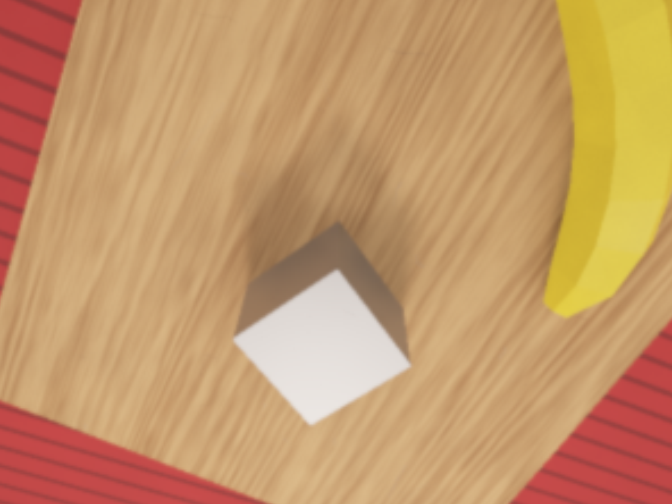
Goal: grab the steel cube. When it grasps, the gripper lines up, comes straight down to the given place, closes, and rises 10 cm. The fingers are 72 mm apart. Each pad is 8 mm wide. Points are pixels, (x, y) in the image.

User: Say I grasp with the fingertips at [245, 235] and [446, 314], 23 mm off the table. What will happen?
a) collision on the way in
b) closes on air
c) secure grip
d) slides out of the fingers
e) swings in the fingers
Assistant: d
